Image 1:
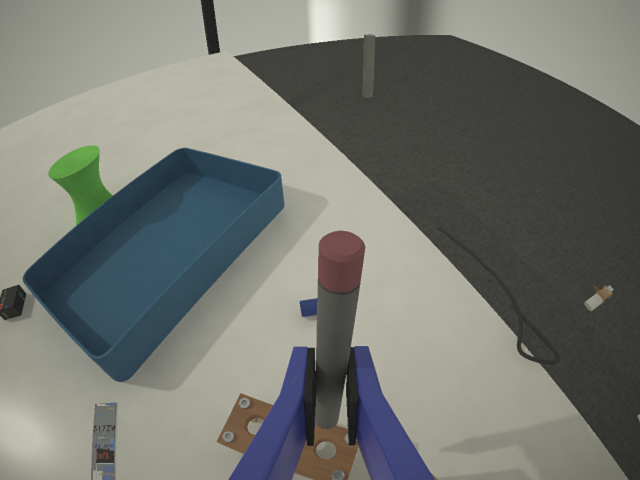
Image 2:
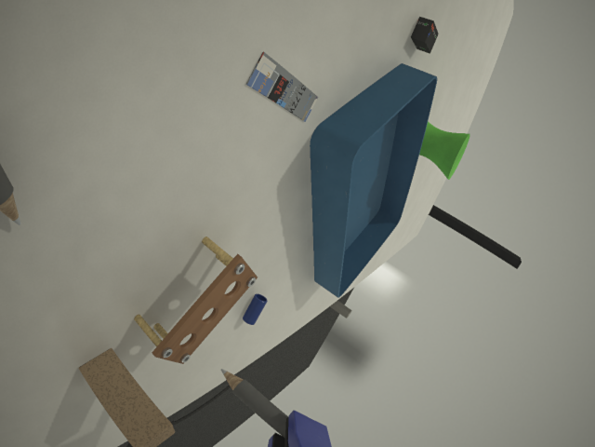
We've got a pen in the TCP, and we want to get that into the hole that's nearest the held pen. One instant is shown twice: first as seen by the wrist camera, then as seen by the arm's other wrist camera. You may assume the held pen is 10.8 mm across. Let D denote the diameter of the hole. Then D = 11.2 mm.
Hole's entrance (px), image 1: (326, 449)
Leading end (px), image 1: (325, 429)
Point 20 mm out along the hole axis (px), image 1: (325, 441)
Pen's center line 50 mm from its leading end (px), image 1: (329, 384)
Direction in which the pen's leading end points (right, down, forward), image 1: [-0.02, 0.77, 0.64]
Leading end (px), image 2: (221, 369)
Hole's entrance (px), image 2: (188, 341)
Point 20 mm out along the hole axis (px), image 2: (210, 364)
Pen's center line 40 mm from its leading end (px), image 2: (272, 415)
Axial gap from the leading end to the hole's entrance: 25.3 mm
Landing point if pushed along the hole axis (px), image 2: (193, 341)
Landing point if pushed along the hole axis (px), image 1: (326, 440)
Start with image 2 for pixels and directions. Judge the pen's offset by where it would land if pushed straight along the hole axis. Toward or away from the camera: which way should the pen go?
Toward the camera
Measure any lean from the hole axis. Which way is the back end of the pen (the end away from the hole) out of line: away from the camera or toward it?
Away from the camera
